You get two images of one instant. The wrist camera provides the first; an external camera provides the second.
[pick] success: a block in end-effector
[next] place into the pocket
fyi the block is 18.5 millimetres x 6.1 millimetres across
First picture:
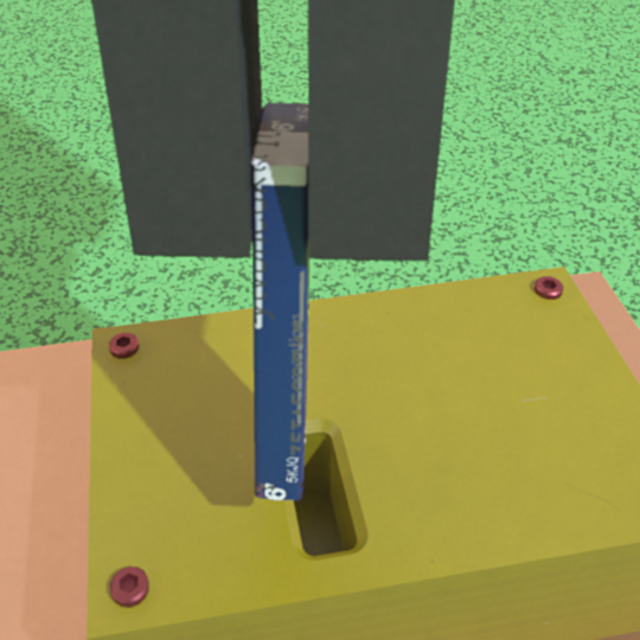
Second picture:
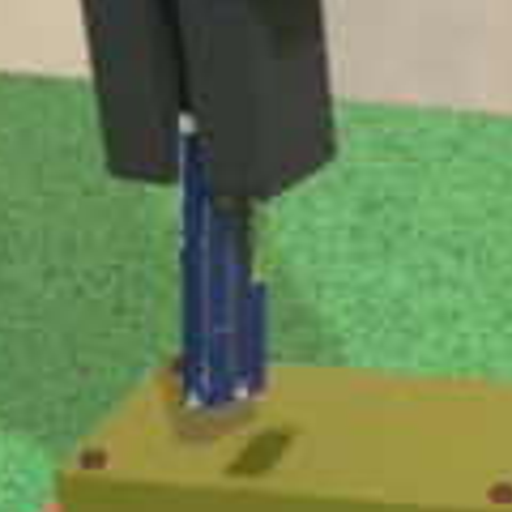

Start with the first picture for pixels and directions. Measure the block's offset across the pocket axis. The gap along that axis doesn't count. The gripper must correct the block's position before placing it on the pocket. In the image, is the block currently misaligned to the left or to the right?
To the left
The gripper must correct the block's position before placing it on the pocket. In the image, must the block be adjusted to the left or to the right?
To the right
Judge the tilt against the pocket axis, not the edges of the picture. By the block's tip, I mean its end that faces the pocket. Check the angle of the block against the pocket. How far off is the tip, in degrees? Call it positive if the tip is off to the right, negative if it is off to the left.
-1.8°
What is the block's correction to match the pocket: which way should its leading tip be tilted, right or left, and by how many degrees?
Right, 1.8 degrees
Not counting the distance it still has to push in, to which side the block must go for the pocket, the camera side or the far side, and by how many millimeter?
To the far side, 0.9 mm.
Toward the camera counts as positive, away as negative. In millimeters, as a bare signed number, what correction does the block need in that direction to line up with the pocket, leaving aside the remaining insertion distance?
-0.9
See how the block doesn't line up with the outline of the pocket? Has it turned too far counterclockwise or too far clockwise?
clockwise
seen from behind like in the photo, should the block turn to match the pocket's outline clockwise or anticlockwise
anticlockwise
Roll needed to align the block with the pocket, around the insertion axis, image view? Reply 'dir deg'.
ccw 12.4
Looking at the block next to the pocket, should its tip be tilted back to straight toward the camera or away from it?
Its tip should be tilted back away from the camera.
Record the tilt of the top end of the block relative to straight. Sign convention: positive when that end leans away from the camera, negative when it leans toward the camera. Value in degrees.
10.6°
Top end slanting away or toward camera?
away
